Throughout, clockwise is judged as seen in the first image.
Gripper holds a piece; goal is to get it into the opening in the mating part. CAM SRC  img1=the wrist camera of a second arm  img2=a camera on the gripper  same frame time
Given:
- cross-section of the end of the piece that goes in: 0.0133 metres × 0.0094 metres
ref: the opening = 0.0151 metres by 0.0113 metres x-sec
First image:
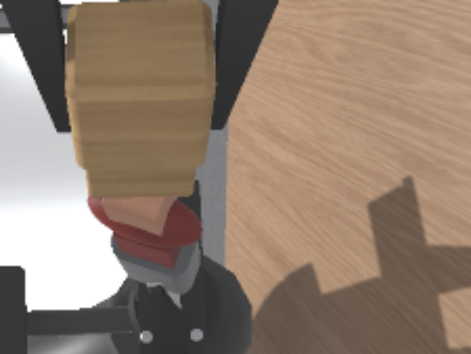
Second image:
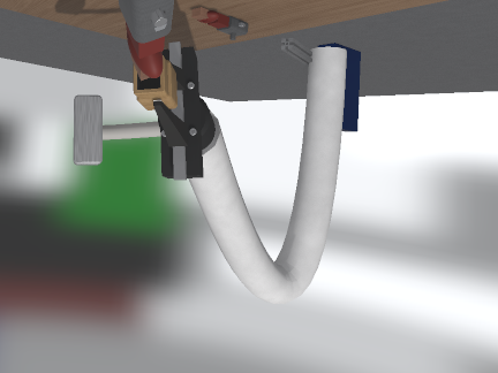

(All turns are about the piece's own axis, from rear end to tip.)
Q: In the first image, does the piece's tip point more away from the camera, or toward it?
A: toward
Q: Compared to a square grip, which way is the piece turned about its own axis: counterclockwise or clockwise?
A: clockwise
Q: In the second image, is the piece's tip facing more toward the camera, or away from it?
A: away
